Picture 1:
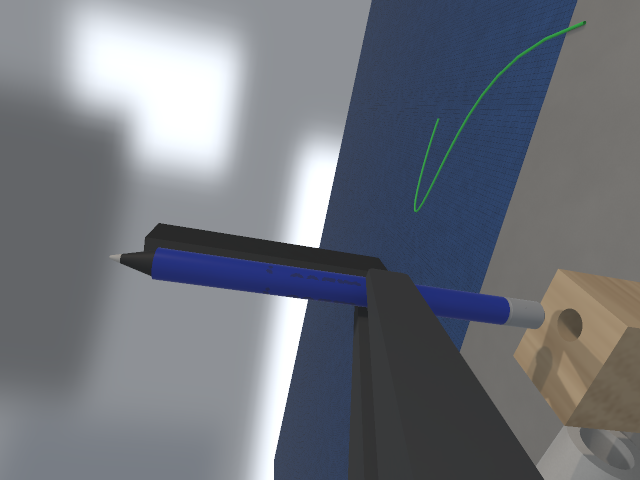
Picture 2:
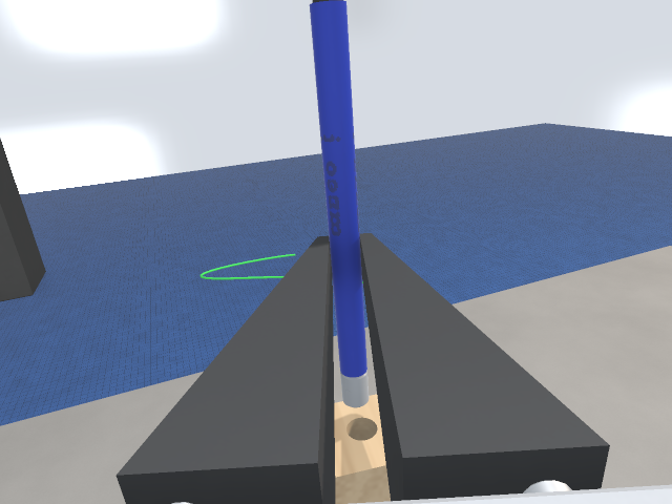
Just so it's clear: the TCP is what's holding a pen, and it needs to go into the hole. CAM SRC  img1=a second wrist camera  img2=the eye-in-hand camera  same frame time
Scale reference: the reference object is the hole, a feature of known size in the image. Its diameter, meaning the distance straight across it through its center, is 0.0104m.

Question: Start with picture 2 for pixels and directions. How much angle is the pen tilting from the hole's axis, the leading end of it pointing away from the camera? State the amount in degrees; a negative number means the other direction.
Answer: 0

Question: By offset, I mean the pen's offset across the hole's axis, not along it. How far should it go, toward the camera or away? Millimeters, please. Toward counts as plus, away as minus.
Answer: +3.6 mm

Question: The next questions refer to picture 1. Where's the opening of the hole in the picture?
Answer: (569, 324)

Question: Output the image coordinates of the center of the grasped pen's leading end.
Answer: (537, 315)

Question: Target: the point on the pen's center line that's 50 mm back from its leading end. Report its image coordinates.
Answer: (390, 295)

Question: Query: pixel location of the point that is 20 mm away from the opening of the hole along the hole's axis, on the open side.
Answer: (512, 316)

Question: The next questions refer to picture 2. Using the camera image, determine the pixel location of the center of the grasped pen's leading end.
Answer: (355, 400)

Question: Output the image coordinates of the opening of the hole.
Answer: (361, 428)

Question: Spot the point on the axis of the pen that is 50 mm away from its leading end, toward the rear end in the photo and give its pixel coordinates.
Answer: (346, 265)

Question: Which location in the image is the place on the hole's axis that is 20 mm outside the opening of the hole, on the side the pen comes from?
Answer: (358, 380)

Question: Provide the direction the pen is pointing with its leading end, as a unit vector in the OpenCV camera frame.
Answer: [0.07, 0.92, 0.38]

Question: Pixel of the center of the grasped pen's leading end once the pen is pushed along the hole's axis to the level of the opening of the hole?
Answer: (357, 421)

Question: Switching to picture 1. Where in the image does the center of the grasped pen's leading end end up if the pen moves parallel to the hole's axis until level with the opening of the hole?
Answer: (561, 319)
